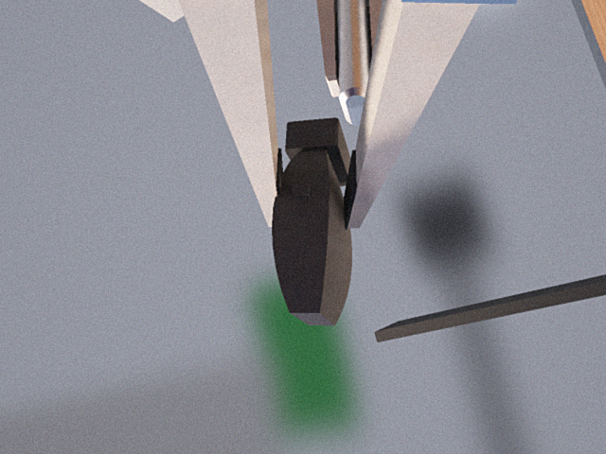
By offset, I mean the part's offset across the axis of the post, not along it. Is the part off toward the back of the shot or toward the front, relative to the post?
Toward the front
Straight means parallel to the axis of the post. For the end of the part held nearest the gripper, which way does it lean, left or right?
left
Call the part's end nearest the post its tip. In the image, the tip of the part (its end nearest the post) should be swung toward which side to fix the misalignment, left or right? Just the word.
left
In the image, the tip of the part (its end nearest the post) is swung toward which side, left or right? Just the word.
right
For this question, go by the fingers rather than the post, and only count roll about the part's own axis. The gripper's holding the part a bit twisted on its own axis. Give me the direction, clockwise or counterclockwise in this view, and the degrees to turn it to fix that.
Clockwise, 14°
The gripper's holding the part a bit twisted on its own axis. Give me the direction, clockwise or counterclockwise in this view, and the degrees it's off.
Counterclockwise, 14°
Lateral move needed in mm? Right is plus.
14 mm
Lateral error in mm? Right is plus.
-14 mm
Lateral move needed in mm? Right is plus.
14 mm
